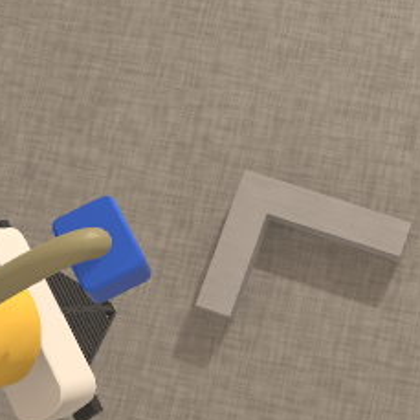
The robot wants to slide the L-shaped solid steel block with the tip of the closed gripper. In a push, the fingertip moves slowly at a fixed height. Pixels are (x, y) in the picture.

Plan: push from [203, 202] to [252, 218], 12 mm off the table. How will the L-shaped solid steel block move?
It slides along with almost no turn.
